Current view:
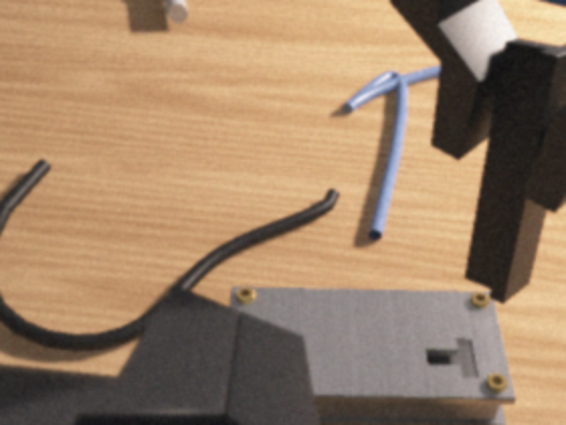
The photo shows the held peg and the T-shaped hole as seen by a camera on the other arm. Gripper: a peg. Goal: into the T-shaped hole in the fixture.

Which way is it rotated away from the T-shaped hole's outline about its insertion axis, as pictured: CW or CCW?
CW

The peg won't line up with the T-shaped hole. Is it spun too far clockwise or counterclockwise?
It's spun 41° too far clockwise.

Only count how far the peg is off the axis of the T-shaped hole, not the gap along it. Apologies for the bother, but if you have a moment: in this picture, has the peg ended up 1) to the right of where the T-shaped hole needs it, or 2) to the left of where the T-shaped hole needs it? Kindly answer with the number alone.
1

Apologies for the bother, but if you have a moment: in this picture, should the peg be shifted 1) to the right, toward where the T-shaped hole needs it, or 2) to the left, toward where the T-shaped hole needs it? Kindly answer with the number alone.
2

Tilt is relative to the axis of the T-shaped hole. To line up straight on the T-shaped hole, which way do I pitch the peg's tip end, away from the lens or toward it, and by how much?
Away from the lens, 14°

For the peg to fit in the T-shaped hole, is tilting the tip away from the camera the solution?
Yes

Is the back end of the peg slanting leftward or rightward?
It slants leftward.

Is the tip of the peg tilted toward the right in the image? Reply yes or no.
yes

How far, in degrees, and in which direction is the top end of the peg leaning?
4° to the left
